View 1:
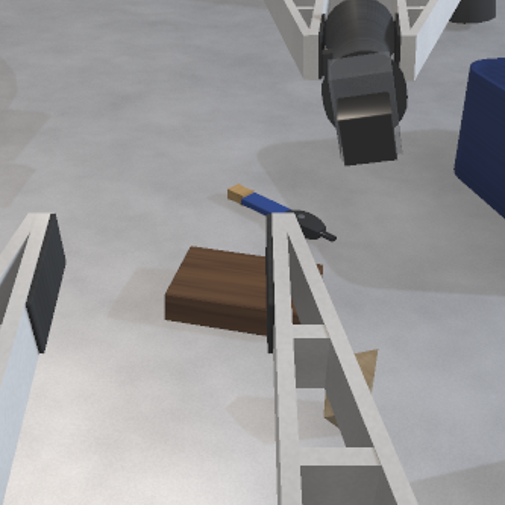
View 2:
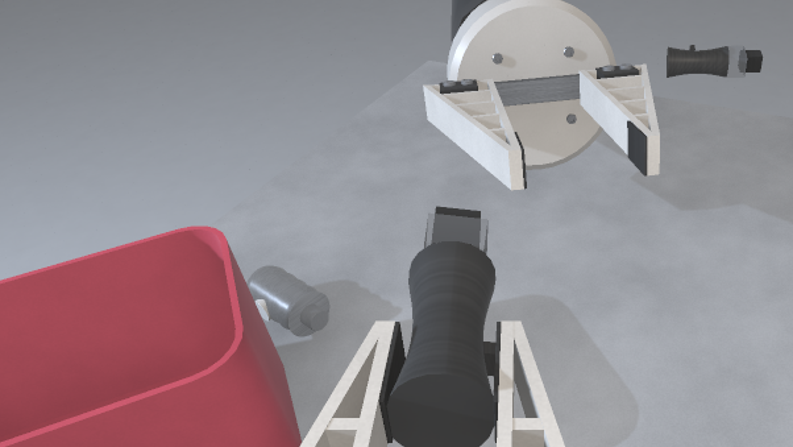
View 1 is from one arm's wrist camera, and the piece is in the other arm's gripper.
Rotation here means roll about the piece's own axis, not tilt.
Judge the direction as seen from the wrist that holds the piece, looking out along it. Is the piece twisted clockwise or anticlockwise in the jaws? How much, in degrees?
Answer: 9 degrees clockwise

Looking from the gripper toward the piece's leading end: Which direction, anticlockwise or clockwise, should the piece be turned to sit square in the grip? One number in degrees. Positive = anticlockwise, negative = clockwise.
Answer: +9

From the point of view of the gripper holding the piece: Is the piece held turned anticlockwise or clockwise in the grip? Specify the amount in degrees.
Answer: 9 degrees clockwise

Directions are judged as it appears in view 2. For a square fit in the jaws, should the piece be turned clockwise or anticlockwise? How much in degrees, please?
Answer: 9 degrees anticlockwise
